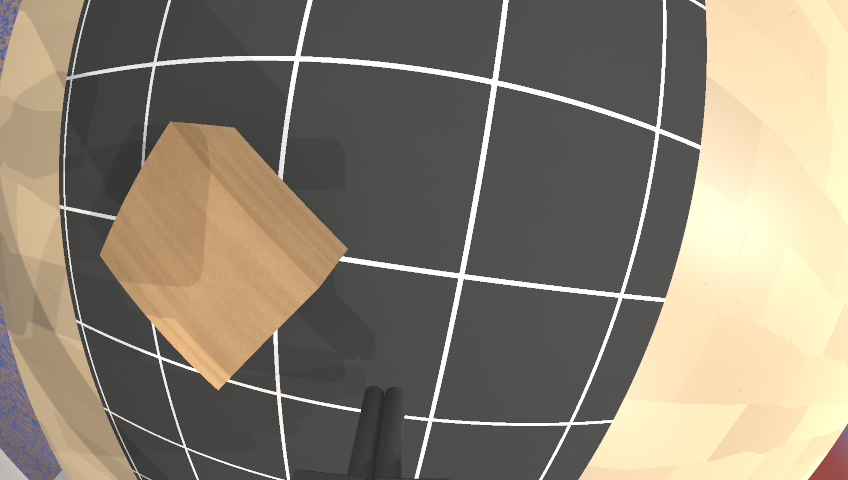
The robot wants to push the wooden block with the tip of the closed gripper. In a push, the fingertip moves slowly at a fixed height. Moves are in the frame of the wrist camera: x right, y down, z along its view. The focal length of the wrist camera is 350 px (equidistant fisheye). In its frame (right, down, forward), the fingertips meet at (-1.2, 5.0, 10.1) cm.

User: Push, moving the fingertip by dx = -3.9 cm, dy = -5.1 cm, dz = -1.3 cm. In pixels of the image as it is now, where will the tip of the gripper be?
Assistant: (240, 236)

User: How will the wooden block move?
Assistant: It slides, and turns counterclockwise by about 25° (seen from above).
